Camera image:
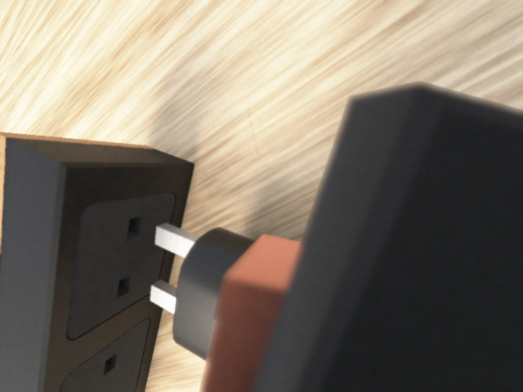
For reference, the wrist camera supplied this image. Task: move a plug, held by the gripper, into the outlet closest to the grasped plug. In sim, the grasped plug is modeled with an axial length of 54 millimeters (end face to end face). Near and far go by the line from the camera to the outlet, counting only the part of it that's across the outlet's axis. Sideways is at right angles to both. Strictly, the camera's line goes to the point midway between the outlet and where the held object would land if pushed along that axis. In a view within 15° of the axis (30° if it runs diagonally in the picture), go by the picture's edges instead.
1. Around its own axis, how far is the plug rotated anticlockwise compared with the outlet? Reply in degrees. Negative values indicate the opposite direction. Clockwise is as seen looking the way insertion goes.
4

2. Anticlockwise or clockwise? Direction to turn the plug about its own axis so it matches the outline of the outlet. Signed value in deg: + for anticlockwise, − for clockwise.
-4

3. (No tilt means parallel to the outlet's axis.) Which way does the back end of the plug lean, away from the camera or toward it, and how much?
Toward the camera, 2 degrees.

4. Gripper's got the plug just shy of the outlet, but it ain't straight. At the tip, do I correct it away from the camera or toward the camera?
Toward

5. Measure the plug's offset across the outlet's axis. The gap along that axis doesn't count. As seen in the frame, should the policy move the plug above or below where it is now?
Below

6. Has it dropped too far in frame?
No

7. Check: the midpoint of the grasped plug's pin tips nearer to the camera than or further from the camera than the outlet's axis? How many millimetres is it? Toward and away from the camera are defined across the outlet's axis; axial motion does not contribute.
further, 3.8 mm

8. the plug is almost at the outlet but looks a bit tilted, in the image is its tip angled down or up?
its tip is angled down.

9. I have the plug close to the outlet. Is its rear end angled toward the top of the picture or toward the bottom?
Top

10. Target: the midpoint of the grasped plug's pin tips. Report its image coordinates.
(156,262)

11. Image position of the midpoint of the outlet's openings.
(129,258)

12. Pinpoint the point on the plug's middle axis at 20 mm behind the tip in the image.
(205,285)

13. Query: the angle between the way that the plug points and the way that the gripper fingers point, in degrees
66°

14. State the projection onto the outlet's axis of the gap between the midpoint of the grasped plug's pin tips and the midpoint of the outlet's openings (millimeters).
7.2 mm

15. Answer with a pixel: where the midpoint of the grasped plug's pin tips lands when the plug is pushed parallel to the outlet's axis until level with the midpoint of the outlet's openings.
(141,253)
